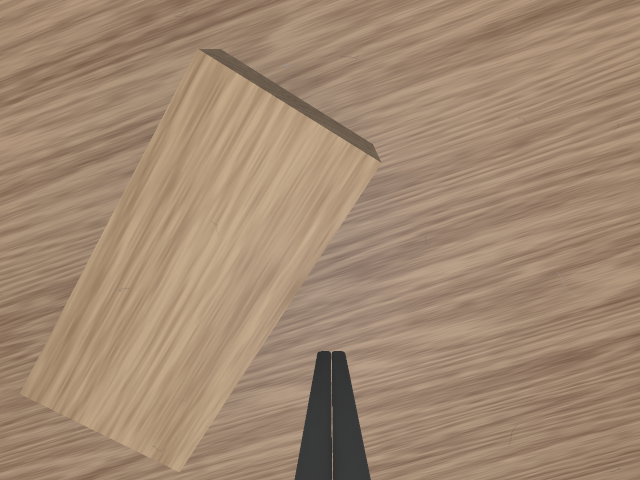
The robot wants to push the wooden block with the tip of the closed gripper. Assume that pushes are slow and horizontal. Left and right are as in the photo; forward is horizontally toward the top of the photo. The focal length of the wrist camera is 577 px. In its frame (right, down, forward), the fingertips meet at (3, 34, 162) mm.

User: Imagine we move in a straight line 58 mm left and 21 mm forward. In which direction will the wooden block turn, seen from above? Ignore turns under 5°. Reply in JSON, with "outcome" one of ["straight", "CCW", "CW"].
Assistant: {"outcome": "CW"}

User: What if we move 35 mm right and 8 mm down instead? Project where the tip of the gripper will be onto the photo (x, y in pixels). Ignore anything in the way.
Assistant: (449, 346)
